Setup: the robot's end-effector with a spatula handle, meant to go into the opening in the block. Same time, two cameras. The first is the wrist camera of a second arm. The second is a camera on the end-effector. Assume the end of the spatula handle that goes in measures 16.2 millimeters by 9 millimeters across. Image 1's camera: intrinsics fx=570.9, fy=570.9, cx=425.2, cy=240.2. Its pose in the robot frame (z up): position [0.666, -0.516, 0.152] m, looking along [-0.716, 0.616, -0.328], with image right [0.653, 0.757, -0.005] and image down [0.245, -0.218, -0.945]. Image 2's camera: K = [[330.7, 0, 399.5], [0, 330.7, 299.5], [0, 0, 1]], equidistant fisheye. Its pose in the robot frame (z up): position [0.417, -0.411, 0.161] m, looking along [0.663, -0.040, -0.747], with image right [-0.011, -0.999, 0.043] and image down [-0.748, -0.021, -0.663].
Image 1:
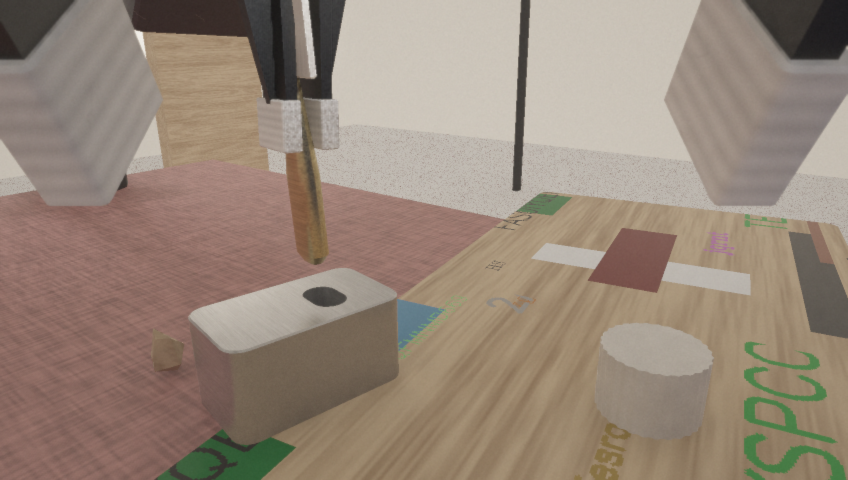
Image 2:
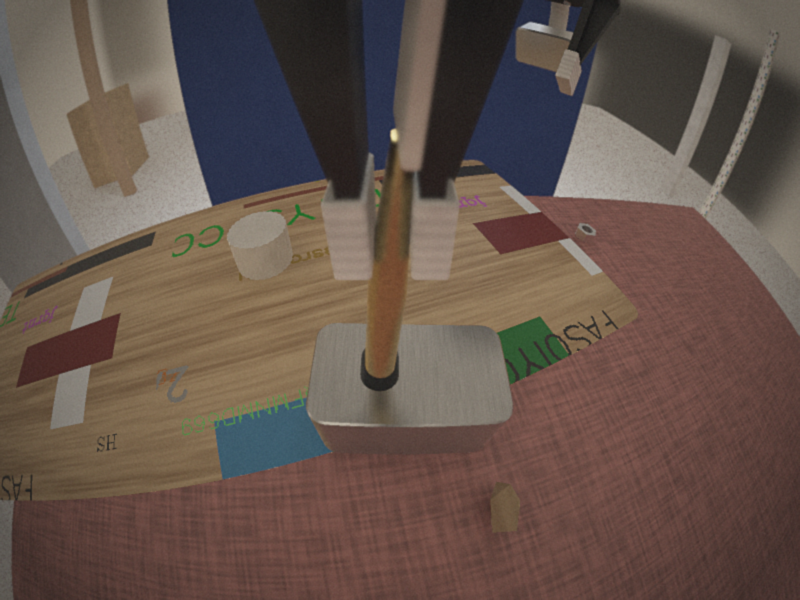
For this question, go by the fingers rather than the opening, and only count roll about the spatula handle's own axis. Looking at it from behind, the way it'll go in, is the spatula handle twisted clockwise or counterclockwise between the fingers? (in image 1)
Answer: counterclockwise

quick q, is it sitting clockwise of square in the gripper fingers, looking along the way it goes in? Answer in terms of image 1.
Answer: no

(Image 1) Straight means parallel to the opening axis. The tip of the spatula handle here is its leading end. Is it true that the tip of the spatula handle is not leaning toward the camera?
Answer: Yes

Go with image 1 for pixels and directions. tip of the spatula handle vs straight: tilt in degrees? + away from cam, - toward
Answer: +2°

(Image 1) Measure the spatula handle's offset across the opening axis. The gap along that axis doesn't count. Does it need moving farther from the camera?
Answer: No.

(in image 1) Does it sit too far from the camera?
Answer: Yes.

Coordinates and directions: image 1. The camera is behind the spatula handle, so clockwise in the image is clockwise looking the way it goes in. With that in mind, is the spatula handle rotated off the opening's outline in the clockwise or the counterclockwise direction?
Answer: It's rotated off in the counterclockwise direction.

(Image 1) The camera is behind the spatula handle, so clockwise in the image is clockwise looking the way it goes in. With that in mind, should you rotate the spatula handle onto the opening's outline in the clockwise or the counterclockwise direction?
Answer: Rotate it in the clockwise direction.

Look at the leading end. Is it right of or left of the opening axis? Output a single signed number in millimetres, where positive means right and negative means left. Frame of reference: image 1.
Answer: -3.2

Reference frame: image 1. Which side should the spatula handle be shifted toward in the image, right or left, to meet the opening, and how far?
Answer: Right, 3.2 mm
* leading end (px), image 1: [313, 260]
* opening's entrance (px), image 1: [324, 296]
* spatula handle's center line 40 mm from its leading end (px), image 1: [301, 164]
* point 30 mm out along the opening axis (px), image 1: [319, 225]
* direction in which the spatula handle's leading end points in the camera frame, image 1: [0.04, 0.93, 0.37]
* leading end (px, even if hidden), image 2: [379, 361]
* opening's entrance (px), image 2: [379, 365]
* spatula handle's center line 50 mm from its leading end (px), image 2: [391, 236]
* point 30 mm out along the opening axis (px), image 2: [379, 314]
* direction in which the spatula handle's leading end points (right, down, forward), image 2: [-0.10, 0.67, 0.74]
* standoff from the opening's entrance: 13.6 mm
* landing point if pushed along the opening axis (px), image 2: [379, 381]
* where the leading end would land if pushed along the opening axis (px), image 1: [316, 291]

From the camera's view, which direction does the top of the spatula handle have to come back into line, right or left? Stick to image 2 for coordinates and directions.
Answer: Left

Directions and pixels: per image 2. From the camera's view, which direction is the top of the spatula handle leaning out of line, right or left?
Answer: Right
